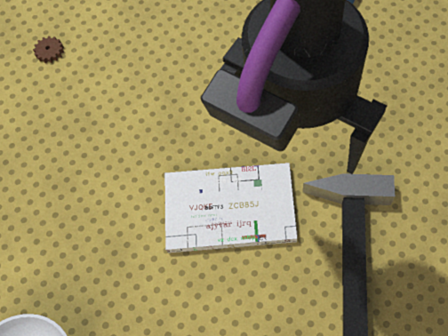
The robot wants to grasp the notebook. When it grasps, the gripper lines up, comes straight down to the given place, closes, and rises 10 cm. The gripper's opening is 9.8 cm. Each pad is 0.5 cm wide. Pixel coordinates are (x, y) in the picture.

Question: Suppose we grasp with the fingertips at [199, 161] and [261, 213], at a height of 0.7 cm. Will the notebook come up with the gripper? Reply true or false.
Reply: false
